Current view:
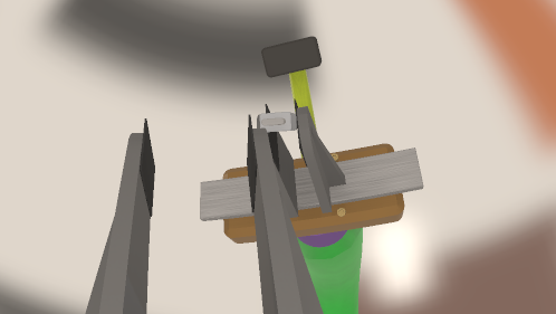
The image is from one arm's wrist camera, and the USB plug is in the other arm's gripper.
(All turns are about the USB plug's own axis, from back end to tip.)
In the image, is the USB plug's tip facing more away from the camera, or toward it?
Toward
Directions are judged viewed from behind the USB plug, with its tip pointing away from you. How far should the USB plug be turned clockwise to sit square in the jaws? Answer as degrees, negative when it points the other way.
+6
